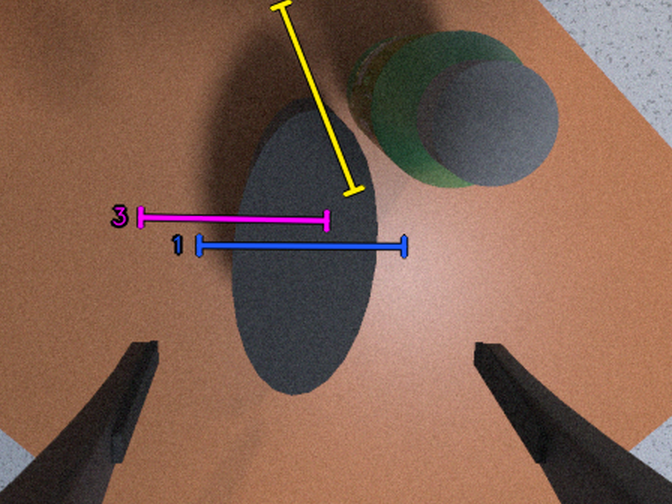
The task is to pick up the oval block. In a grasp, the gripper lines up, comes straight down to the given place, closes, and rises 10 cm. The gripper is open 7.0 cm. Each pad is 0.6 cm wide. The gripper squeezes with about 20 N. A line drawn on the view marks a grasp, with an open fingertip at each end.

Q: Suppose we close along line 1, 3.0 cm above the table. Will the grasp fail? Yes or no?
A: No
